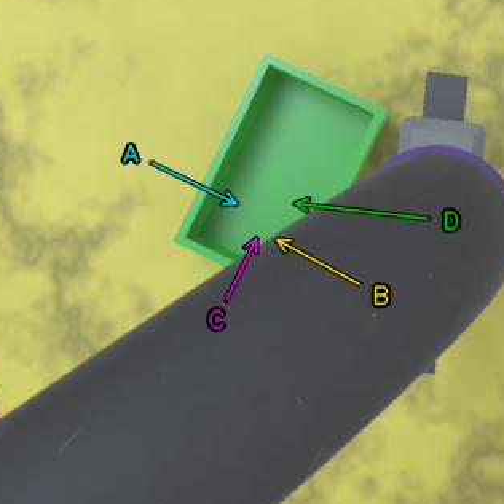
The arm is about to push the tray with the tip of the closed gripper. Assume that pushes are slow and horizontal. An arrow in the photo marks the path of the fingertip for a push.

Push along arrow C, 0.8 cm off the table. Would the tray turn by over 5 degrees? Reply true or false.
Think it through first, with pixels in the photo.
The push goes from [226, 300] to [256, 238].
In the photo, it goes mostly up.
The center of mass is at [285, 176].
The push's line passes through the center of mass.
Pushing up, through the center of mass, slides it with almost no turn.
Answer: false
